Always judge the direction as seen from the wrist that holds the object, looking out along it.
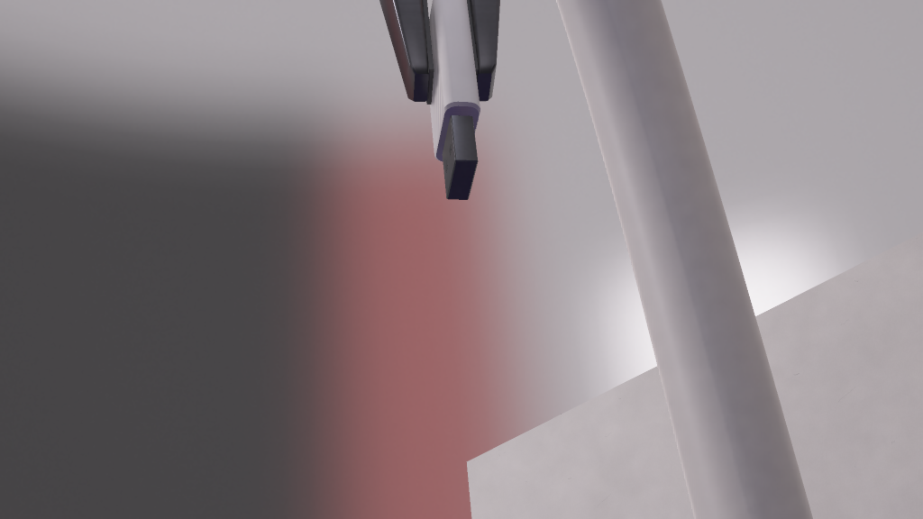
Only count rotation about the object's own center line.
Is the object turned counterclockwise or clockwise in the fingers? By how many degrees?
counterclockwise, 5°

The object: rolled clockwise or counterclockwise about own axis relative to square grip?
counterclockwise
